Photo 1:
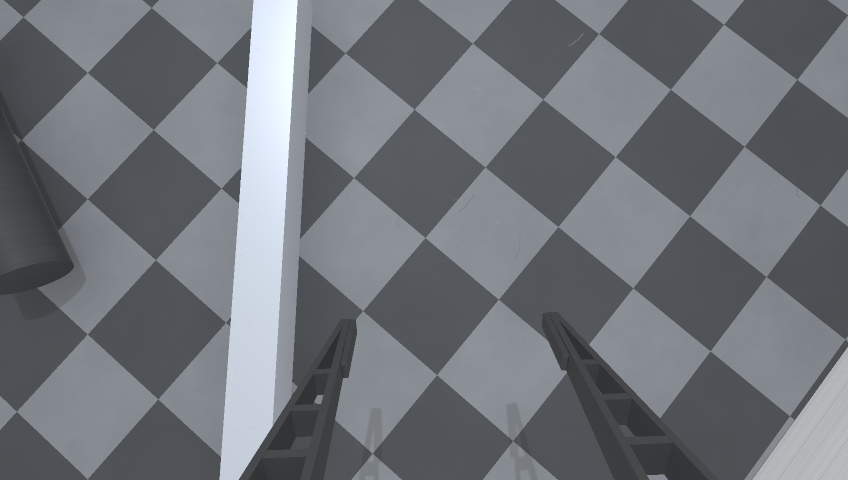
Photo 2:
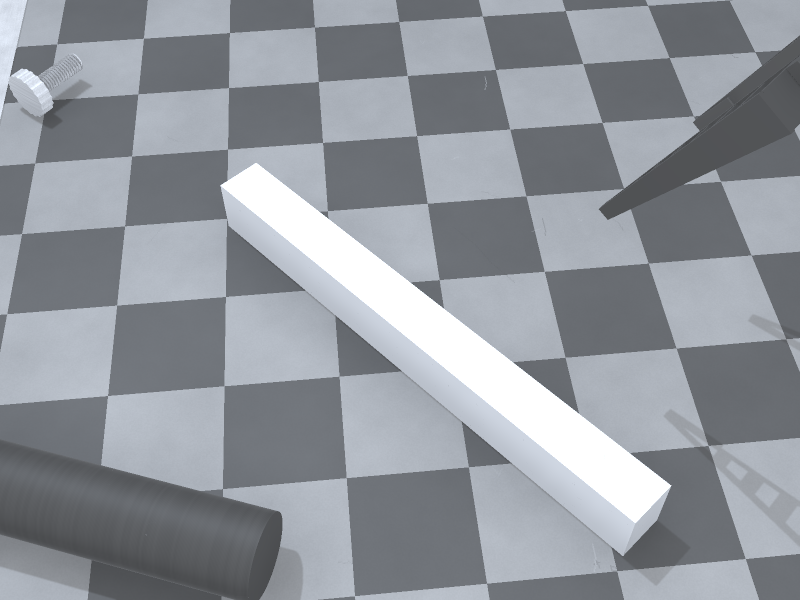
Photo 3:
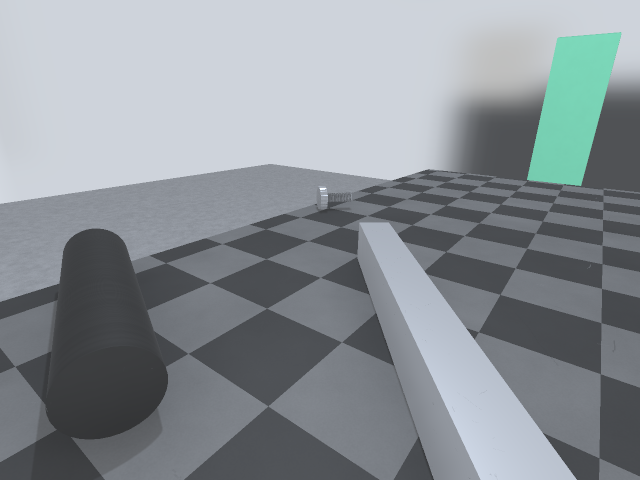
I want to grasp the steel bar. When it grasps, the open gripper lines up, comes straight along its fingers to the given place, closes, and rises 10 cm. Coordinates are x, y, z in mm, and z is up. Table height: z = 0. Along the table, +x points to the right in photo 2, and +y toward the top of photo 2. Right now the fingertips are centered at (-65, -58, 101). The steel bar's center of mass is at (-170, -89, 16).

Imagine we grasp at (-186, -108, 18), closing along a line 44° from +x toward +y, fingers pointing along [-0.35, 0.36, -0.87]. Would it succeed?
No
